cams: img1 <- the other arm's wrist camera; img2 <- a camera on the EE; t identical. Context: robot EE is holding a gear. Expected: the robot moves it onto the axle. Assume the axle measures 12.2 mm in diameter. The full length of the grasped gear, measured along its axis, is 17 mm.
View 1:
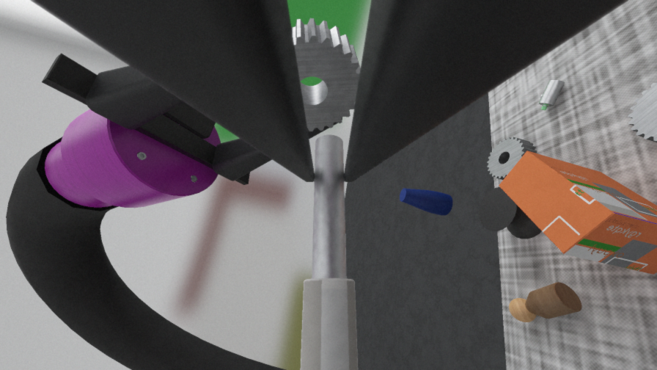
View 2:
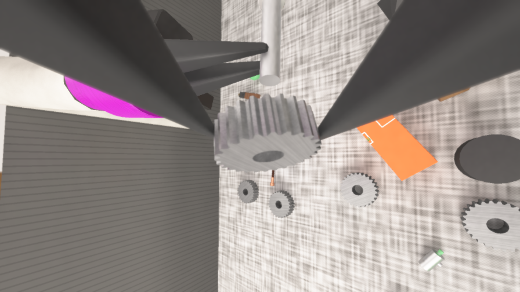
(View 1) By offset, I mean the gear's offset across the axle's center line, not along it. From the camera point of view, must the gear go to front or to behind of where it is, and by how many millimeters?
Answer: To front, 1.5 mm
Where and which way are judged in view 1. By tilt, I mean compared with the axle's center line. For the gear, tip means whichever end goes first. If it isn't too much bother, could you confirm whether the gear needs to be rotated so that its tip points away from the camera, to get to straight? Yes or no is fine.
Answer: Yes
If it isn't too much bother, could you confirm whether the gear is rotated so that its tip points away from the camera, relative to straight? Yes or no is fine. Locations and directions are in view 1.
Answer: No
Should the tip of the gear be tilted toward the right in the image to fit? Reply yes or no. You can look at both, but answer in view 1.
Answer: no
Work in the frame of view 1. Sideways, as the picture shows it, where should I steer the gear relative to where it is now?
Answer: Further right
